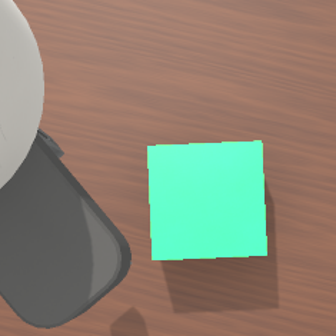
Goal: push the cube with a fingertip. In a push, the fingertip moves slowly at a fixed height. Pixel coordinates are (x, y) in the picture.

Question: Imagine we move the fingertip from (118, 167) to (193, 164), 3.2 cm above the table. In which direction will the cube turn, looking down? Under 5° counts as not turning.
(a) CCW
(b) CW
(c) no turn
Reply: b
